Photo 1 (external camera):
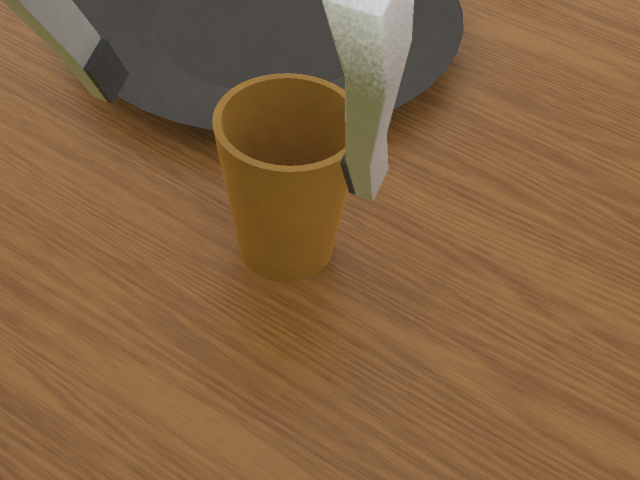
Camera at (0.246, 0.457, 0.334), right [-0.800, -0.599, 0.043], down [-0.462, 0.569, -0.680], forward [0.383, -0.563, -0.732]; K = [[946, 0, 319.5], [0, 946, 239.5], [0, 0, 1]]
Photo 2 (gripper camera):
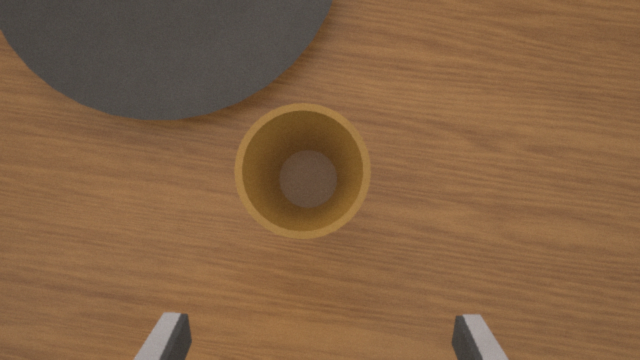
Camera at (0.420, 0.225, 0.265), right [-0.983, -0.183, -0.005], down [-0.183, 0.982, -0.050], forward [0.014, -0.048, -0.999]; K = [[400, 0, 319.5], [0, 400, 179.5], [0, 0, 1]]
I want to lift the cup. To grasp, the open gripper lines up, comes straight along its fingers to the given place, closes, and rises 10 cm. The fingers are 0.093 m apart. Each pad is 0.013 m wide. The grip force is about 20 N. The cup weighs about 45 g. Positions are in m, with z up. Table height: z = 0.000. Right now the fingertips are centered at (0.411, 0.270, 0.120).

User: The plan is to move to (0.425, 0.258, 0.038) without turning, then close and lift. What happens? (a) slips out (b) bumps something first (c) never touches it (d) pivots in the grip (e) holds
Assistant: c
